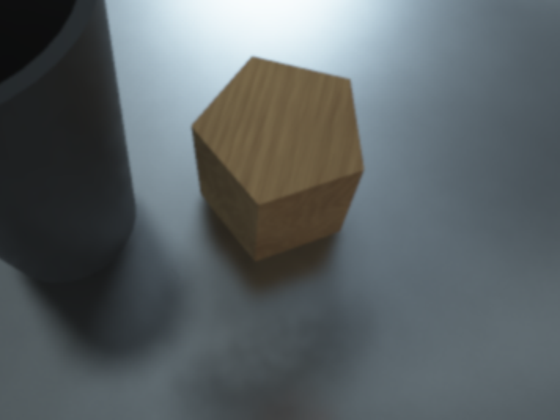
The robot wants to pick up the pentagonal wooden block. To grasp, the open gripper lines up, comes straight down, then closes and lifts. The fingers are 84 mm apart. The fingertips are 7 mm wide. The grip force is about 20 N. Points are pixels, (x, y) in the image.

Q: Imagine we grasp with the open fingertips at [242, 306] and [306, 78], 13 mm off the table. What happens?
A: It's held firmly, and lifts cleanly.
